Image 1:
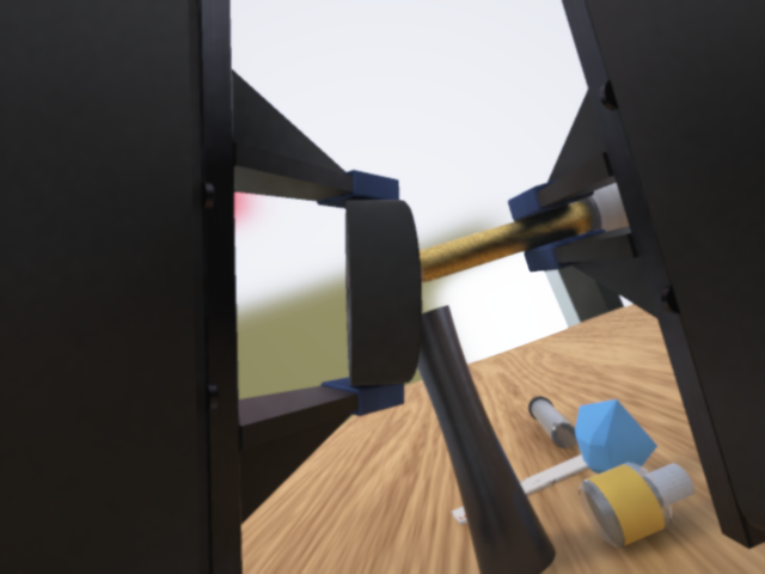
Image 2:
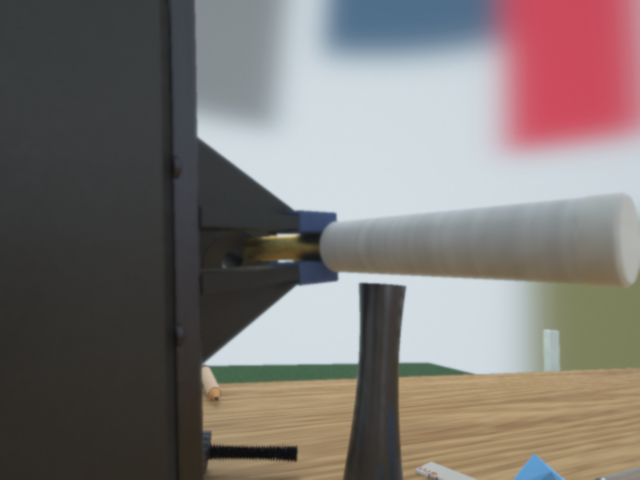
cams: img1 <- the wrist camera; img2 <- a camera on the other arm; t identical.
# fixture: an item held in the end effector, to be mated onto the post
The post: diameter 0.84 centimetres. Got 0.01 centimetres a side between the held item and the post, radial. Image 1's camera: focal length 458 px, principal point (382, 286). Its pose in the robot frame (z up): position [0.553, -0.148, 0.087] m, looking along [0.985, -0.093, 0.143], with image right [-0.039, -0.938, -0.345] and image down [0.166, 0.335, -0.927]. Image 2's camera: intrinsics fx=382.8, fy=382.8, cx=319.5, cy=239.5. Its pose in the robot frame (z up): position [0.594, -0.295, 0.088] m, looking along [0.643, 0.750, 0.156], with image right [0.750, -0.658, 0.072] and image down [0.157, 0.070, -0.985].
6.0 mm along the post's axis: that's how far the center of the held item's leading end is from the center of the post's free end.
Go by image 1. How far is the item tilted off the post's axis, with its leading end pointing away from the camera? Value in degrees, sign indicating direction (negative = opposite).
1

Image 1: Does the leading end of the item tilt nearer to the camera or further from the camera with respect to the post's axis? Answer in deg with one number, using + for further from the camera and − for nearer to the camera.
1

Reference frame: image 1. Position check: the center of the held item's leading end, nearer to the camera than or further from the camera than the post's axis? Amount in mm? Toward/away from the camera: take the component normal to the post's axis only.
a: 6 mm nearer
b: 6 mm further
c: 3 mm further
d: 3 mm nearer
a

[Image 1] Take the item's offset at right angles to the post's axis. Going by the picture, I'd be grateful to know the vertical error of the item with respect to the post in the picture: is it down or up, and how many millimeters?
Down, 5 mm

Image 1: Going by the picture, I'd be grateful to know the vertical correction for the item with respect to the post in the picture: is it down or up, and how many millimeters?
Up, 5 mm

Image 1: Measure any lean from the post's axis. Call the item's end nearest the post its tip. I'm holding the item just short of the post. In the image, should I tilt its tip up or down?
Up

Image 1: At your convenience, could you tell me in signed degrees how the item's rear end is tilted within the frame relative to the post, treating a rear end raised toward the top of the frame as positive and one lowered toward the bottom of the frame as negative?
+16°

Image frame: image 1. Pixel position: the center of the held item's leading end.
(405, 291)

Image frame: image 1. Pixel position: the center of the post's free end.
(419, 267)

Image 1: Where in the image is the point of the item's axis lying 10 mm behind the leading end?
(365, 292)

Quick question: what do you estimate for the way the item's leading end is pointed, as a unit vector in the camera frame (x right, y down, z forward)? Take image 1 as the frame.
[0.99, -0.02, 0.10]

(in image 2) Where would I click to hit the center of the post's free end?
(253, 248)

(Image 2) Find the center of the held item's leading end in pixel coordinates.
(232, 261)

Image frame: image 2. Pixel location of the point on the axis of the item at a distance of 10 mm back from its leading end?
(220, 254)

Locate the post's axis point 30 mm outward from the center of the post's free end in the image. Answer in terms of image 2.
(217, 249)

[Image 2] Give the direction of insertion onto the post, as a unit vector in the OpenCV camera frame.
[0.65, -0.03, -0.76]

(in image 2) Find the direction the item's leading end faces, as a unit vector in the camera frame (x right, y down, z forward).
[0.65, 0.25, -0.72]

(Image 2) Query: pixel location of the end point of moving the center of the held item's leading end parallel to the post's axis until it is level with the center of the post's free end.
(240, 261)

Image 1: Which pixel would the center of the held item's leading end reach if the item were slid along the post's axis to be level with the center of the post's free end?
(428, 284)

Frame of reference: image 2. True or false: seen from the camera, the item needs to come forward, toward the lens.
False

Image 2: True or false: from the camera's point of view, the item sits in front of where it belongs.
True

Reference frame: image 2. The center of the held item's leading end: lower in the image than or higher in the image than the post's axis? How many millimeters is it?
5 mm lower

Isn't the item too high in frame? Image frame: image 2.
No
